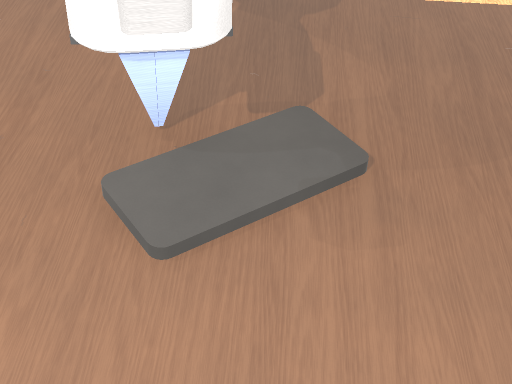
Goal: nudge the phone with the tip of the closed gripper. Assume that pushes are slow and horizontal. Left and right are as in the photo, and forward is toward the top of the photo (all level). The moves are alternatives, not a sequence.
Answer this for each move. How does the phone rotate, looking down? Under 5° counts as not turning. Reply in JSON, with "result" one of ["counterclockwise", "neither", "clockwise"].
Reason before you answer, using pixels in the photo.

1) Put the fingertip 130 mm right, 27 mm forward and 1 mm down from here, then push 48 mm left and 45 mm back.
Center of mass: [238, 173]
Path: [361, 106] to [291, 144]
The line of the push goes through the center of mass.
That leaves almost no lever to turn it.
Answer: {"result": "neither"}

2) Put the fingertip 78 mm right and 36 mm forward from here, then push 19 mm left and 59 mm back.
Center of mass: [238, 173]
Path: [281, 96] to [252, 148]
The line of the push goes through the center of mass.
The fingertip meets that side 52° from head-on, so it slides along it, and the force ends up left of the center of mass.
That turns it clockwise.
Answer: {"result": "clockwise"}

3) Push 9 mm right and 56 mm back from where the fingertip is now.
Center of mass: [238, 173]
Path: [158, 124] to [165, 181]
Looking along the push, its line passes 42 mm right of the center of mass.
Pushing on the right turns it counterclockwise.
Answer: {"result": "counterclockwise"}

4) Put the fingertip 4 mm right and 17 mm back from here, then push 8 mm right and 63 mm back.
Center of mass: [238, 173]
Path: [161, 140] to [164, 210]
Looking along the push, its line passes 43 mm right of the center of mass.
Pushing on the right turns it counterclockwise.
Answer: {"result": "counterclockwise"}

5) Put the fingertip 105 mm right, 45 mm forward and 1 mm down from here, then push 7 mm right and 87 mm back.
Center of mass: [238, 173]
Path: [322, 90] to [344, 171]
Looking along the push, its line passes 62 mm left of the center of mass.
Pushing on the left turns it clockwise.
Answer: {"result": "clockwise"}

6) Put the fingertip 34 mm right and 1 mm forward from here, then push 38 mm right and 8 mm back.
Center of mass: [238, 173]
Path: [213, 125] to [273, 133]
Looking along the push, its line passes 44 mm left of the center of mass.
Pushing on the left turns it clockwise.
Answer: {"result": "clockwise"}
